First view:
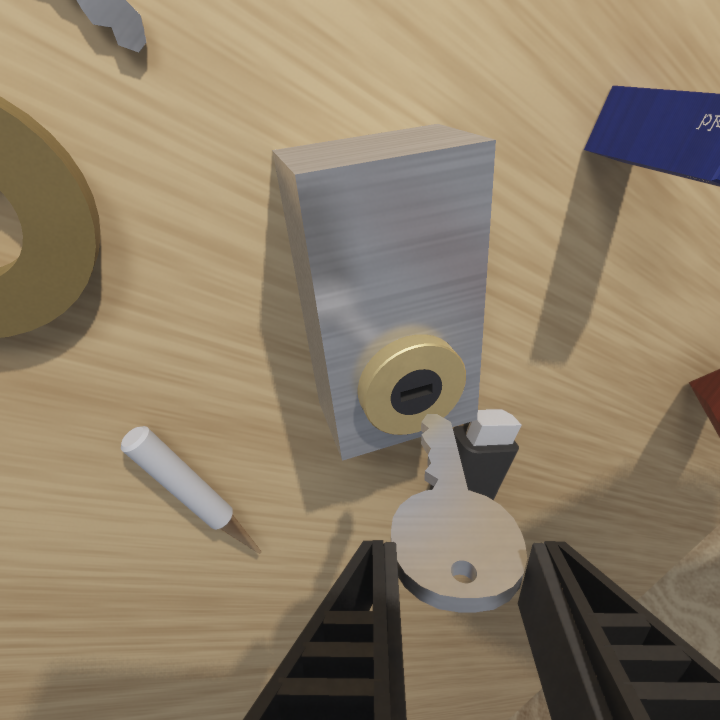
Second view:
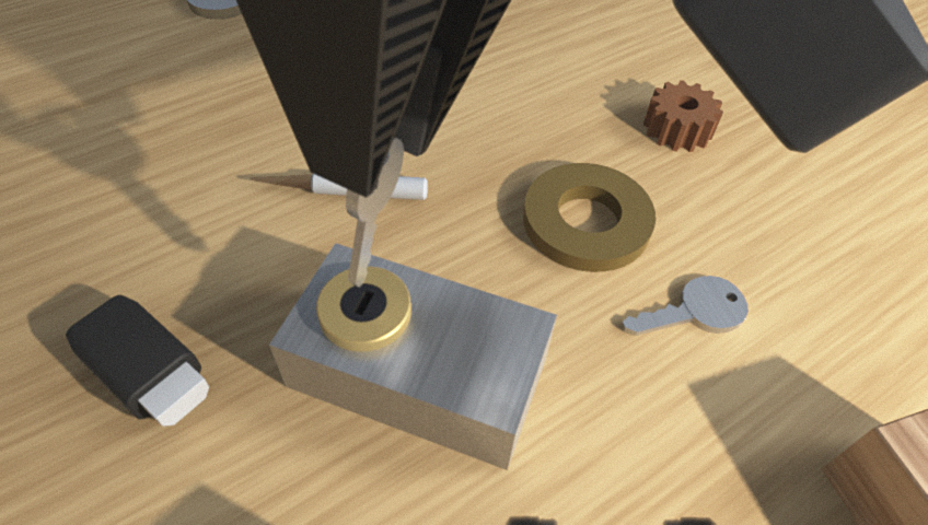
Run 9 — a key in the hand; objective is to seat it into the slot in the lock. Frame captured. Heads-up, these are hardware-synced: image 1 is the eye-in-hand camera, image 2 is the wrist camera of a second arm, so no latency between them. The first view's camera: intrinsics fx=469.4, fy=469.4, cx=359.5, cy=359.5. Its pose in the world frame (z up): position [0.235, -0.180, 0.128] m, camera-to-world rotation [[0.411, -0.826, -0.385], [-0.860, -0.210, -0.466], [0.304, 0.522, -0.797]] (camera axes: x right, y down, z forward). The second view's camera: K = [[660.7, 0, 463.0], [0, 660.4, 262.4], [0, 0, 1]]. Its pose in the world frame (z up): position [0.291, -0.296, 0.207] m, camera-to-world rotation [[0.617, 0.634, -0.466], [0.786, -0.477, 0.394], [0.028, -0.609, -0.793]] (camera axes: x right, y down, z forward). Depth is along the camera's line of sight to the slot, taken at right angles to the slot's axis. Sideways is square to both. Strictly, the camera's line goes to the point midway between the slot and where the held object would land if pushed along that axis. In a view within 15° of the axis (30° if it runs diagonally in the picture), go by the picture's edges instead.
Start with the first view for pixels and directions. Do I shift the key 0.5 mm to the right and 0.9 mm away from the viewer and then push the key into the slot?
Not yet. That move goes the wrong way. Swing the key's tail end 14° to the right and 13° away from the viewer, pivoting on its leading end. Twist it 5° anticlockwise, as seen from its tail end. Shift the key 0.5 mm to the right and 0.9 mm toward the viewer. Then push it straight in.
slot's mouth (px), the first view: (416, 392)
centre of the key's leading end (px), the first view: (431, 418)
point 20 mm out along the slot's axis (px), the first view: (454, 446)
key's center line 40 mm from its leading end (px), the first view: (460, 569)
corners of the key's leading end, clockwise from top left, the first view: (427, 414), (437, 414), (436, 422), (426, 422)
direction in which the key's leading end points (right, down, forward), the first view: [0.02, -0.49, 0.87]
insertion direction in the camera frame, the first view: [-0.30, -0.52, 0.80]
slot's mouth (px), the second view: (363, 302)
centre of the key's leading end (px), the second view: (357, 283)
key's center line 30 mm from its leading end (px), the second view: (372, 195)
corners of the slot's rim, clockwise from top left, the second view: (365, 289), (374, 293), (362, 315), (352, 312)
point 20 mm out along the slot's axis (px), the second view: (356, 261)
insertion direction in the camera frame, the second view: [-0.03, 0.61, 0.79]
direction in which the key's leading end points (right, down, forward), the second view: [-0.23, 0.78, 0.59]
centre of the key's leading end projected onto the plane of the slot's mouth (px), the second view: (360, 301)
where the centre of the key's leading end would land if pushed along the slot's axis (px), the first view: (416, 396)
